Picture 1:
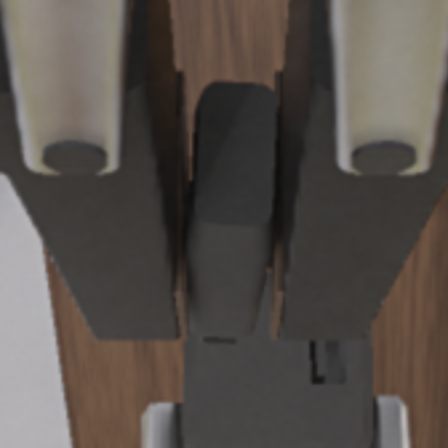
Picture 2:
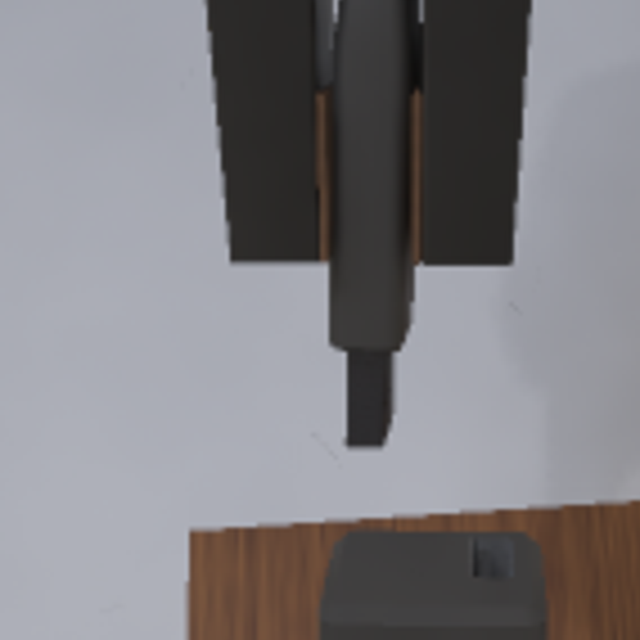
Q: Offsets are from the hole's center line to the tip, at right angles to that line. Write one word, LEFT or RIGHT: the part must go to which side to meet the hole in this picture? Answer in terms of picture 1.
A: RIGHT
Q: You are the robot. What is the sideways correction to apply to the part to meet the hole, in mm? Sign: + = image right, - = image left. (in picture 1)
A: +15.1 mm
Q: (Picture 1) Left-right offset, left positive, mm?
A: 15.1 mm
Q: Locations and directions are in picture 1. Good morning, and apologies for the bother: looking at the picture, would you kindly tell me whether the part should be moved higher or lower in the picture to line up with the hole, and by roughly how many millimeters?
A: Lower, by 2.0 mm
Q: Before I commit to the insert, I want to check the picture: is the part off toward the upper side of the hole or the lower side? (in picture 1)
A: It's off toward the upper side in the picture.
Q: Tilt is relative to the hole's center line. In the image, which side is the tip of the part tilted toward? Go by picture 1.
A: Left
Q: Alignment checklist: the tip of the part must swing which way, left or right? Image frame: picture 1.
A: right
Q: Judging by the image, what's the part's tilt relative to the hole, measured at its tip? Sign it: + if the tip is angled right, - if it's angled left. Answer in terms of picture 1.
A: -2°
